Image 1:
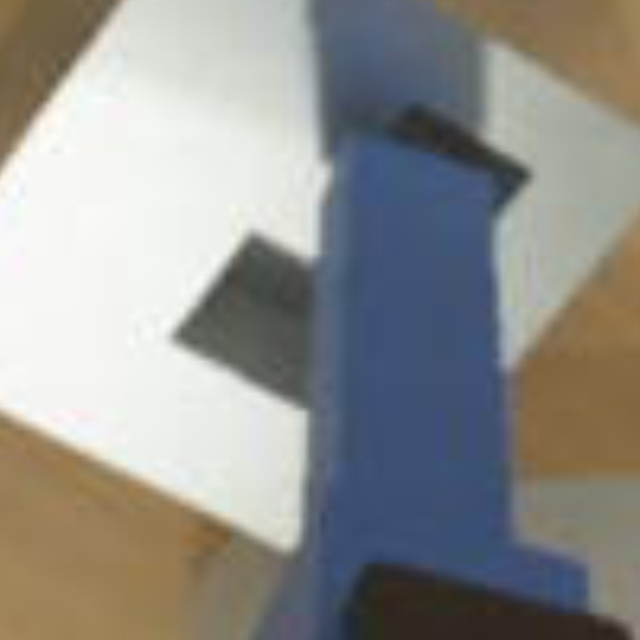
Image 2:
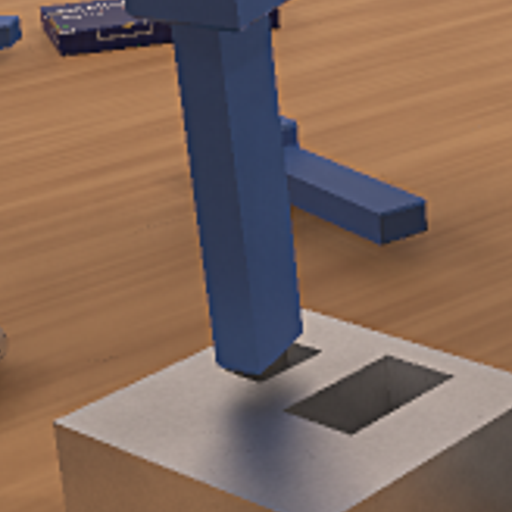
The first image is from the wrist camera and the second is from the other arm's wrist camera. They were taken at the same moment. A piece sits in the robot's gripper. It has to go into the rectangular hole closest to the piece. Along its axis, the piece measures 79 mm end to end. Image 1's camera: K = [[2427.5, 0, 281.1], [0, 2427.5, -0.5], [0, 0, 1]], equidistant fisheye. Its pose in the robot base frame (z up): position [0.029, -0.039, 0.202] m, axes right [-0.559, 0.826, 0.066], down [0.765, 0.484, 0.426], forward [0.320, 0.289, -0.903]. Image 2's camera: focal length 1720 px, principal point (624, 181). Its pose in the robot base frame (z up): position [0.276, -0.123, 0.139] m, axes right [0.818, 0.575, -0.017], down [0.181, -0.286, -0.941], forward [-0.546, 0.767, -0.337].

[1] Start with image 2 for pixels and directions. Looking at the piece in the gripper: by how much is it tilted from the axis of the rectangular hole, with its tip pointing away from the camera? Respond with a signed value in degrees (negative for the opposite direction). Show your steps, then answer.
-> If it were straight, the piece would be seen about 65° from end-on
It's seen about 59° from end-on
Its tail end leans 65 - 59 = 6° towards the camera, so its tip points away from the camera
Answer: 6
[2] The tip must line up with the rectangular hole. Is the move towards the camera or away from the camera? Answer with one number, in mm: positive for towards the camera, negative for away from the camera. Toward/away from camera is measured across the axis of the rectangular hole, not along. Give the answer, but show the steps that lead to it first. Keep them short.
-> Image 2: tip at (261, 352), rectangular hole at (273, 360)
Image 1: tip at (404, 184), rectangular hole at (447, 171)
Let g be the gap along the axis, d the offset away from image 2's camera, and s the offset to the right in image 2
s ≈ -1.7 mm
In image 2 it looks 1.4 mm out along the axis: 0.91 g + 0.42 d = 1.4
In image 1 it looks -3.7 mm across the axis (right is positive): 1.0 d = -3.7
Solving: g = 3.2 mm, d = -3.7 mm
Answer: -3.7
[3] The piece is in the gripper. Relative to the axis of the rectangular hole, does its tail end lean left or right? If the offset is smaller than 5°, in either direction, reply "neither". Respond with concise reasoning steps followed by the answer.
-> Tip at (261, 352)
50 mm back along its center line: (222, 37)
If it were straight, that would be at (229, 25)
The difference has a component of 7.2 px left
At about 7.48 px/mm, that's 7.2 / 7.48 = 1.0 mm
Its tail end leans asin(1.0 / 50) = 1° that way, so its tip points right
Answer: neither
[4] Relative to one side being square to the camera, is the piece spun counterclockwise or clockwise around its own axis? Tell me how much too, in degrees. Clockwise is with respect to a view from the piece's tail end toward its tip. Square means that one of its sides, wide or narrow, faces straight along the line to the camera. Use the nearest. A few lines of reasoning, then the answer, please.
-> Across its tip, its midline runs from (243, 349) to (278, 356)
Square to the camera, that would run from (240, 355) to (281, 350)
So it's rolled about 35° clockwise
Answer: 35° clockwise
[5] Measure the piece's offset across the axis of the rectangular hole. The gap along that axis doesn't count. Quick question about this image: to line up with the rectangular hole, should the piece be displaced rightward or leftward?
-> It should be displaced rightward.
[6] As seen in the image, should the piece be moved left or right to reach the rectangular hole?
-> Right
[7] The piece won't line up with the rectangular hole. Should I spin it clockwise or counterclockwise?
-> Spin it 15° clockwise.
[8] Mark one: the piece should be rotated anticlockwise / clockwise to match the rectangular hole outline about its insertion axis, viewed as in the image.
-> clockwise
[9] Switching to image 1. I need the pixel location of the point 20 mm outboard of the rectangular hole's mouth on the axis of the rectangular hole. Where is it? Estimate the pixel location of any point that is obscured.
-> (480, 299)
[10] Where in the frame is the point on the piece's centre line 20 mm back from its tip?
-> (404, 318)
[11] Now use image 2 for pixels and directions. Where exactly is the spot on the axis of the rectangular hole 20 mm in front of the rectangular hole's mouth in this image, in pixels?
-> (262, 237)
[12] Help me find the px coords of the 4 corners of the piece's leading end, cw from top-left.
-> (223, 368), (262, 331), (297, 338), (259, 375)
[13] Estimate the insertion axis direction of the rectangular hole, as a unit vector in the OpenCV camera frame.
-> [0.02, 0.94, 0.34]
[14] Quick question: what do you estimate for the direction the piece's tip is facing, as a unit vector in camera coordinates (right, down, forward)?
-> [0.01, 0.90, 0.44]
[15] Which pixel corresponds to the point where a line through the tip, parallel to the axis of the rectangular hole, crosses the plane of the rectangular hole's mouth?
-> (263, 372)
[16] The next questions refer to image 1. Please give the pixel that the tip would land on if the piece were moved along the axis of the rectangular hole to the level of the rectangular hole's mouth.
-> (400, 165)
